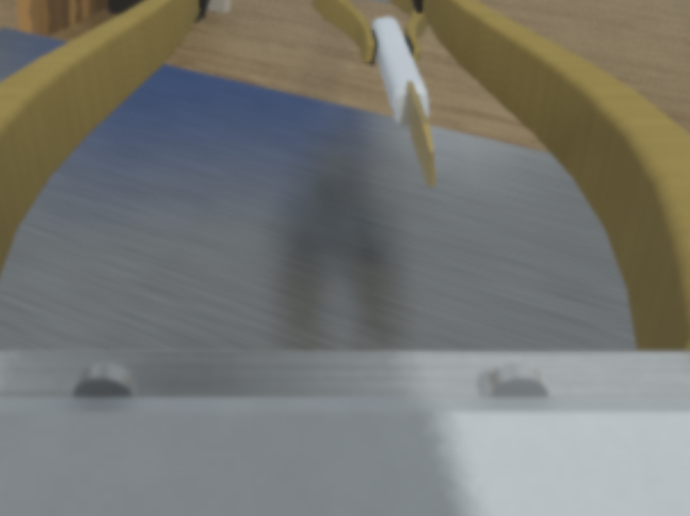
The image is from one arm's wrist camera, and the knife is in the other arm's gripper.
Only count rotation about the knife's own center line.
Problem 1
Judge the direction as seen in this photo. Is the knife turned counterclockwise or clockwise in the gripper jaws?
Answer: counterclockwise
